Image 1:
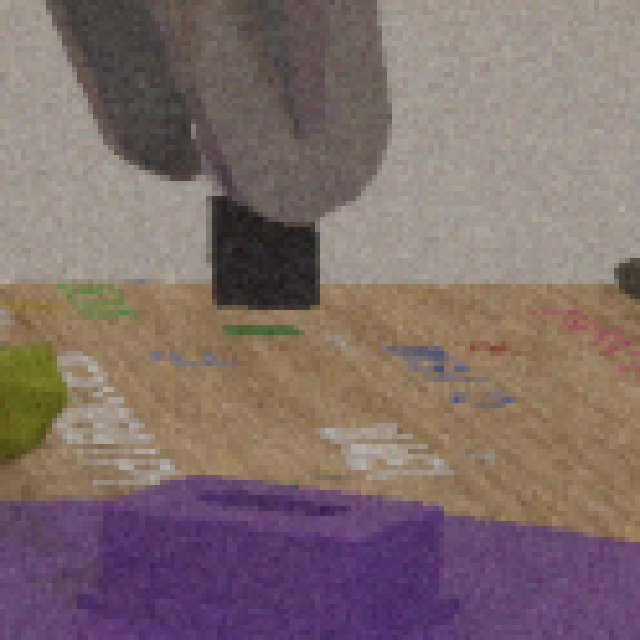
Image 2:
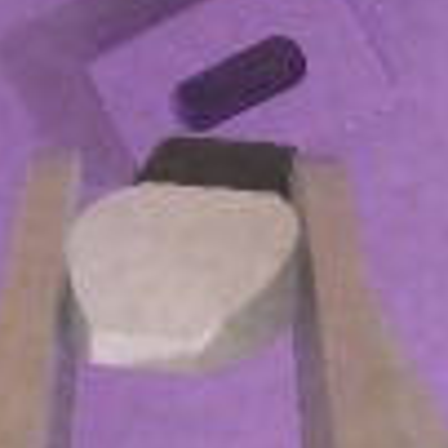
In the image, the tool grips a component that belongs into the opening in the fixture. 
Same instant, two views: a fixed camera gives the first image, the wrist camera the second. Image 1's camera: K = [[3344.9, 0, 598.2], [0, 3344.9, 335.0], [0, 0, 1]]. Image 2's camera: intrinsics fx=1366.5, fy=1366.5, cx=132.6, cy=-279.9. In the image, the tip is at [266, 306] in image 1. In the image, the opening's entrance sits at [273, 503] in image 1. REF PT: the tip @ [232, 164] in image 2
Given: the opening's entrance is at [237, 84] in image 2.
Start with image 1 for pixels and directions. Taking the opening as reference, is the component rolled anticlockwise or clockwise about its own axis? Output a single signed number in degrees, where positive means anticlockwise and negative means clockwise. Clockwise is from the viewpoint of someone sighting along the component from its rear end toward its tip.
-29

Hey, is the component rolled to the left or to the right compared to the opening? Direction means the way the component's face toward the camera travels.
left

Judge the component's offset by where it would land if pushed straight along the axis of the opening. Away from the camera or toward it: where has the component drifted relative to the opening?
Toward it

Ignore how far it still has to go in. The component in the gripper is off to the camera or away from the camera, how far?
To the camera, 1.4 mm.

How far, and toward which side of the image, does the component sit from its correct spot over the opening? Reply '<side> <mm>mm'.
left 1.2mm

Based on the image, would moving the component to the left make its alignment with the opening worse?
Yes

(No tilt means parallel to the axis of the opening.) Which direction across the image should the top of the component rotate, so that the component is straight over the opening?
Right

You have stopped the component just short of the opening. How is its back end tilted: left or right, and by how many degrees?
Left, 4°

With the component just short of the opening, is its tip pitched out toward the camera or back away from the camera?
Out toward the camera
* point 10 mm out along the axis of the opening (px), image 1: [275, 403]
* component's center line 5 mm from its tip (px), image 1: [264, 255]
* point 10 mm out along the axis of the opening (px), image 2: [232, 113]
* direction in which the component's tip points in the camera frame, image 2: [0.24, -0.03, 0.97]
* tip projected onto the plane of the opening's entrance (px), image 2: [242, 100]
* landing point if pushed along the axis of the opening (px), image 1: [260, 506]

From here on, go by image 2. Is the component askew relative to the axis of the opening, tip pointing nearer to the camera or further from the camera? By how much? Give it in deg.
nearer, 1°
